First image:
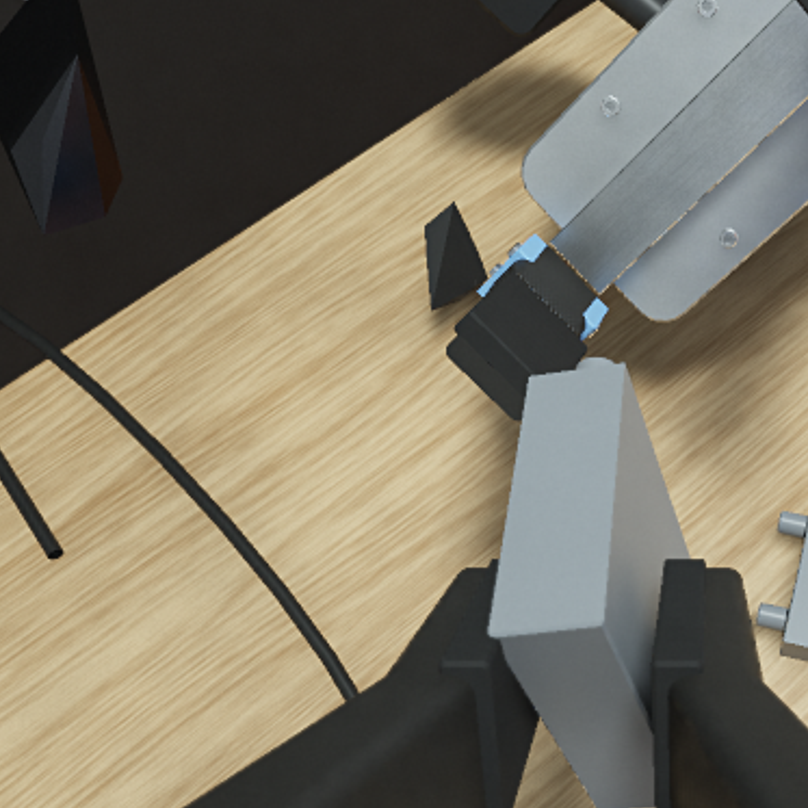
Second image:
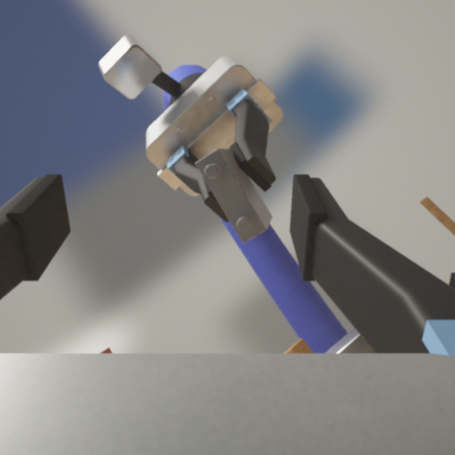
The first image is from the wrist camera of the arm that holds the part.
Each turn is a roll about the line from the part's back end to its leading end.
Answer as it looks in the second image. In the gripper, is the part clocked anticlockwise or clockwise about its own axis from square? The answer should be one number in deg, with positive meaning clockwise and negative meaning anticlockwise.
11

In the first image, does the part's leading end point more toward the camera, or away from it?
away

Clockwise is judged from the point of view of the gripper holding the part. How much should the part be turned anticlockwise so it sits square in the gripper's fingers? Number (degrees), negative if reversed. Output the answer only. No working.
-11

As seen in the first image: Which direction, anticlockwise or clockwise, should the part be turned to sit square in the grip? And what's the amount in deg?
clockwise, 11°
